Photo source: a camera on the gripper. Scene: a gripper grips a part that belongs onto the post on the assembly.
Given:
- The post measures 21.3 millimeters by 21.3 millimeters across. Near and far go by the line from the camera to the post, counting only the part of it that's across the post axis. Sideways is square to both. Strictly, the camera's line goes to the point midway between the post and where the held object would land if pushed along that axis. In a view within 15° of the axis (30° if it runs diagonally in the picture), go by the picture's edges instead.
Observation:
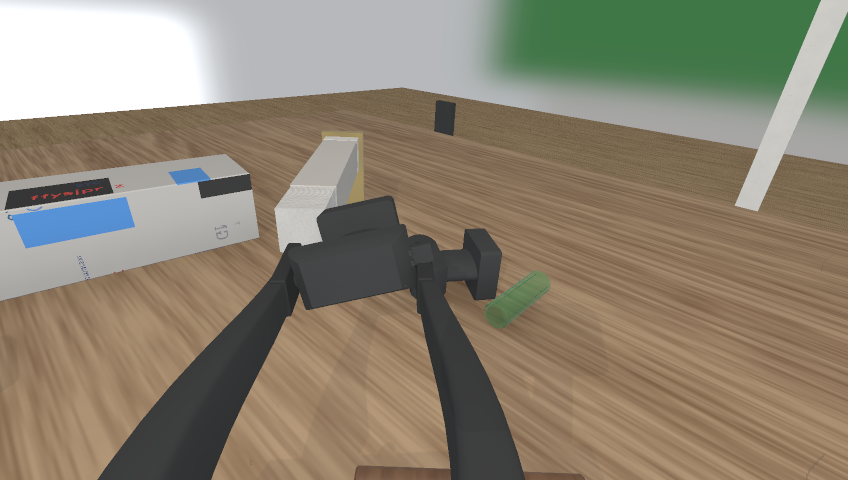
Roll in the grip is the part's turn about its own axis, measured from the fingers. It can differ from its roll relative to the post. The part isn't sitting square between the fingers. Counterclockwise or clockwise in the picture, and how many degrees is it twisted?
Counterclockwise, 12°

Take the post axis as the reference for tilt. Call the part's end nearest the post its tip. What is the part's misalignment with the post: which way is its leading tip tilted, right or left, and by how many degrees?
Right, 4 degrees

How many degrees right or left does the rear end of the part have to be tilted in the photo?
4° right.

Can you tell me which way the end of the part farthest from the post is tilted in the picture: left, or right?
Left

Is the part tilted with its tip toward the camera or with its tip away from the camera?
It's tilted 11° with its tip away from the camera.

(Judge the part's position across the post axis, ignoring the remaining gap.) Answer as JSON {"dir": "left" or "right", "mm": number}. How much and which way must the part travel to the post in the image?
{"dir": "left", "mm": 26.4}

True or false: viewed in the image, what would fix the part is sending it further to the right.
False

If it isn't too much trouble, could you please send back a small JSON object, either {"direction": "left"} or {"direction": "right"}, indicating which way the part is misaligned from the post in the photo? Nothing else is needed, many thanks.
{"direction": "right"}

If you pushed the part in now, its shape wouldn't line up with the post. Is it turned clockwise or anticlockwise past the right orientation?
It's turned anticlockwise past it.

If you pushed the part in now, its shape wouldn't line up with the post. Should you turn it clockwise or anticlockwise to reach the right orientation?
Turn it clockwise.
